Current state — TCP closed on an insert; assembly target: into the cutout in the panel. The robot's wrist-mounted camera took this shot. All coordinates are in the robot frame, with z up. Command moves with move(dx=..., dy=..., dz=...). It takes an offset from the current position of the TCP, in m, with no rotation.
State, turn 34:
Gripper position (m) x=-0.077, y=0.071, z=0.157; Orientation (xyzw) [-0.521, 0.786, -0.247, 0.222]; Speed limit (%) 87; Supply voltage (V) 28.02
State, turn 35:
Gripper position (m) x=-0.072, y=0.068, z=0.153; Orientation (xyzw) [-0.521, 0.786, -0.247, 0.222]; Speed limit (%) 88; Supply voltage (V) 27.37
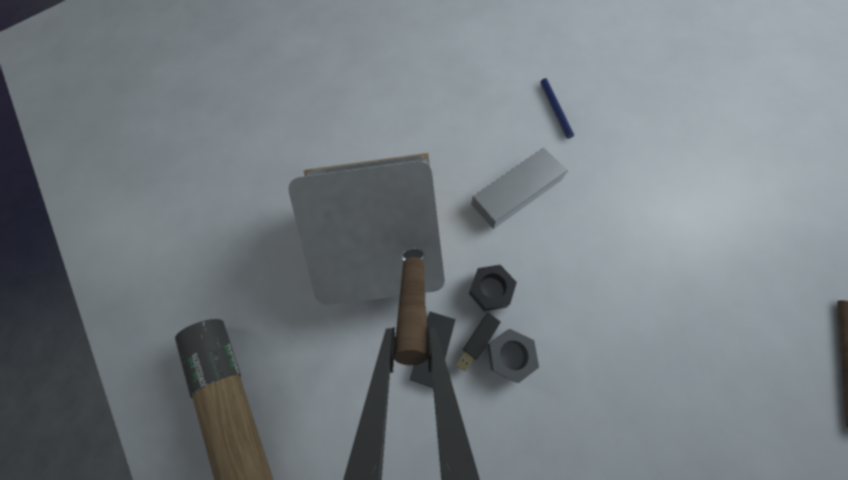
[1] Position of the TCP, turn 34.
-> x=-0.077, y=0.071, z=0.157
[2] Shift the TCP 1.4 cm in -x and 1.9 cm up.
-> move(dx=-0.014, dy=0.000, dz=0.019)
